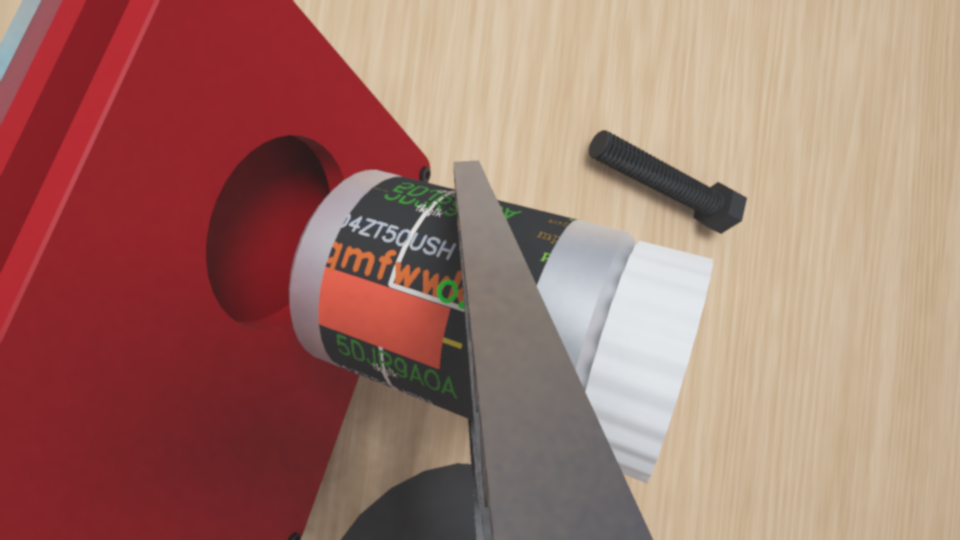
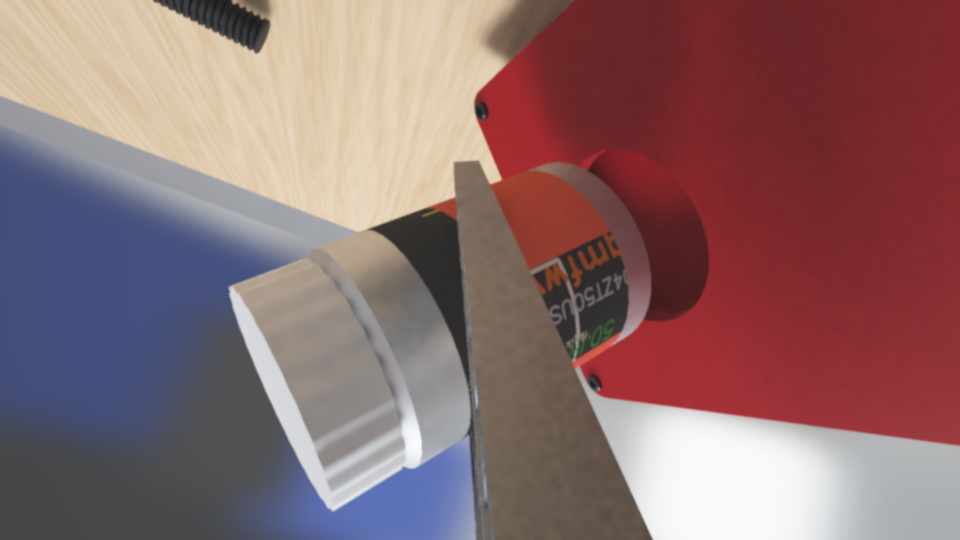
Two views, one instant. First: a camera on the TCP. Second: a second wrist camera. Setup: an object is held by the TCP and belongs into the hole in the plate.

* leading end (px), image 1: [351, 263]
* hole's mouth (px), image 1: [288, 234]
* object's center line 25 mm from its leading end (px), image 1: [456, 297]
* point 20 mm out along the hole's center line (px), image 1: [365, 256]
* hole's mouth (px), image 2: [627, 238]
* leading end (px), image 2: [580, 251]
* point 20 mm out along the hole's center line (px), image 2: [565, 270]
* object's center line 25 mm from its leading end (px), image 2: [489, 295]
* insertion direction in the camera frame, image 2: [0.81, -0.38, 0.45]
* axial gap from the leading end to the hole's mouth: 16 mm
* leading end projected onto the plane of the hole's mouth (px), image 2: [629, 226]
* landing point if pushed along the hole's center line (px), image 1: [292, 246]

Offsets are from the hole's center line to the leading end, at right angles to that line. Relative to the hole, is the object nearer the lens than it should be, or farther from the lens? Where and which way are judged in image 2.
Nearer

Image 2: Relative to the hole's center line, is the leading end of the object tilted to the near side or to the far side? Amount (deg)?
1° to the far side

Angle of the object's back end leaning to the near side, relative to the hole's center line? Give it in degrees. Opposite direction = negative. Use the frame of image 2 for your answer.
1
